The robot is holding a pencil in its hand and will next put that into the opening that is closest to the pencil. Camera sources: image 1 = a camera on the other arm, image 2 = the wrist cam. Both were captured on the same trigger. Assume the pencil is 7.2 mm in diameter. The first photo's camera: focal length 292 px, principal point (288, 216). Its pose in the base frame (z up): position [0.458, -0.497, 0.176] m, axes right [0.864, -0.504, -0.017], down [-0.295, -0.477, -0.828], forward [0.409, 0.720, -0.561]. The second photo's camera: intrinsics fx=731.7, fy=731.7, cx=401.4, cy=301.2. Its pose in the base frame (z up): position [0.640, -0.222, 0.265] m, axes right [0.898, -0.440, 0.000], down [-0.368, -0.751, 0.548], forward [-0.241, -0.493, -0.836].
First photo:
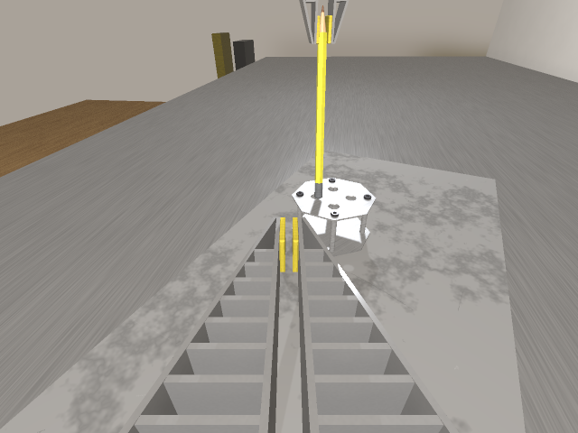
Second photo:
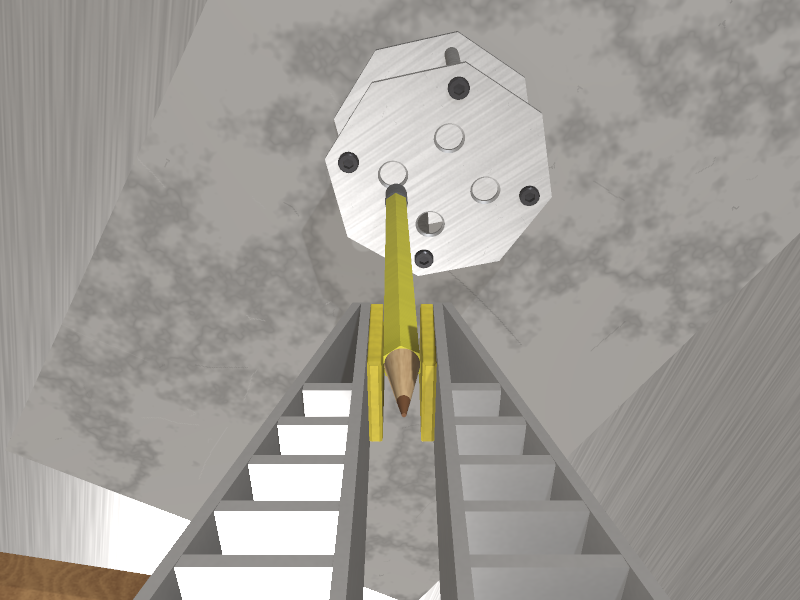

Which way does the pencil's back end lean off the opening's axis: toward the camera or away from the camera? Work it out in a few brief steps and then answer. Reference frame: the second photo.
Leading end at (396, 193)
50 mm back along its center line: (397, 236)
If it were straight, that would be at (394, 270)
The difference has a component of 32.7 px toward the camera
At about 3.2 px/mm, that's 32.7 / 3.2 = 10.2 mm
Its back end leans asin(10.2 / 50) = 12° that way, so its leading end points away from the camera
Final answer: Toward
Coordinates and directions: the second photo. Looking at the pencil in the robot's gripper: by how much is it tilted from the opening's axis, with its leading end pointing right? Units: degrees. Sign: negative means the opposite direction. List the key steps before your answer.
Leading end at (396, 193)
50 mm back along its center line: (397, 236)
If it were straight, that would be at (394, 270)
The difference has a component of 1.9 px right
At about 3.67 px/mm, that's 1.9 / 3.67 = 0.5 mm
Its back end leans asin(0.5 / 50) = 1° that way, so its leading end points left
Final answer: -1
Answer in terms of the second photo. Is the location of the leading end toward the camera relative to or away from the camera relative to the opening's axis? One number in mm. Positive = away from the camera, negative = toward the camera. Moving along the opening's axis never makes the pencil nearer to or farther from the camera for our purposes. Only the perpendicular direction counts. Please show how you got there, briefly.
The second photo: leading end at (396, 193), opening at (393, 175)
The first photo: leading end at (318, 197), opening at (316, 196)
Let g be the gap along the axis, d the offset away from the second photo's camera, and s the offset to the right in the second photo
s ≈ 1.2 mm
In the second photo it looks 6.0 mm out along the axis: 0.4 g + 0.92 d - 0.01 s = 6.0
In the first photo it looks -1.1 mm out along the axis: 0.86 g - 0.5 d + 0.07 s = -1.1
Solving: g = 1.9 mm, d = 5.7 mm
Final answer: +5.7
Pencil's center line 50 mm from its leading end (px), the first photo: (319, 141)
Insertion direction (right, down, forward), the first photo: [0.02, 0.83, 0.56]
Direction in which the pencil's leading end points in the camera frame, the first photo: [0.02, 0.93, 0.38]
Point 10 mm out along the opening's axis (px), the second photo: (392, 187)
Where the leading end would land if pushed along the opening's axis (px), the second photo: (396, 191)
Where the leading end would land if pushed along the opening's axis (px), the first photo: (318, 199)
